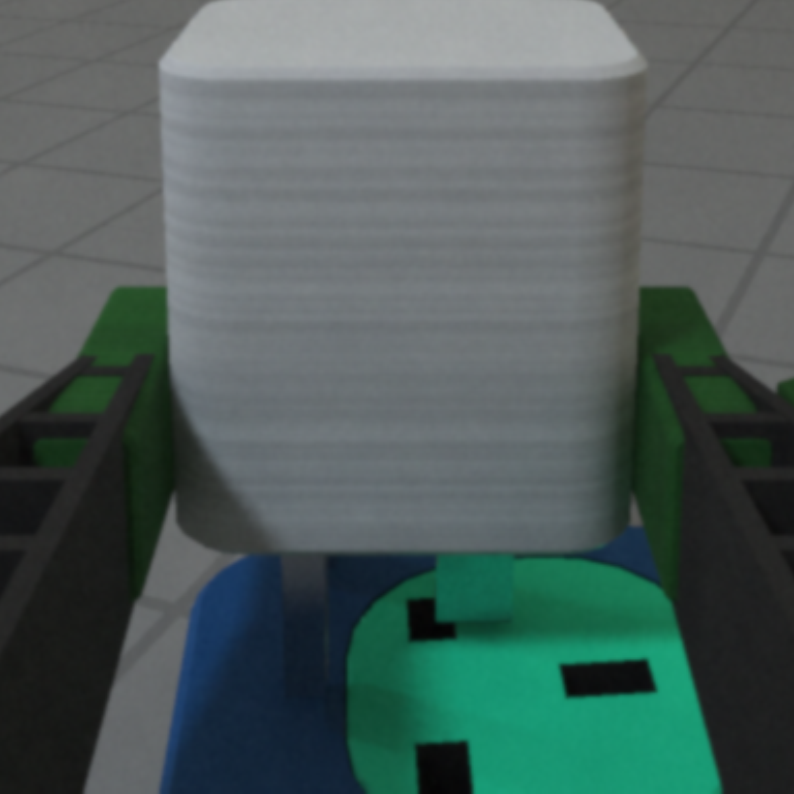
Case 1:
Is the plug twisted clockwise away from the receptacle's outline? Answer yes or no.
Yes
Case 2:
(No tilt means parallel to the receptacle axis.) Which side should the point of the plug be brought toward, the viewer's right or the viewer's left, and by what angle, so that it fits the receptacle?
The viewer's right, 3°
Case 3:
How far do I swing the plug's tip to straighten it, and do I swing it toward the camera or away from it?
2°, away from the camera
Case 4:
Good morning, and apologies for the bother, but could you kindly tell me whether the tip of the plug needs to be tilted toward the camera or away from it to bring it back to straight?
Away
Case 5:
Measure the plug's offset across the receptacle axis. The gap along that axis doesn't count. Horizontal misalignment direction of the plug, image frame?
left
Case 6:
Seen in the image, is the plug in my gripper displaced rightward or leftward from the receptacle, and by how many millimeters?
Leftward, 13.0 mm
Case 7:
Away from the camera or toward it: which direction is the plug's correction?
Toward the camera.
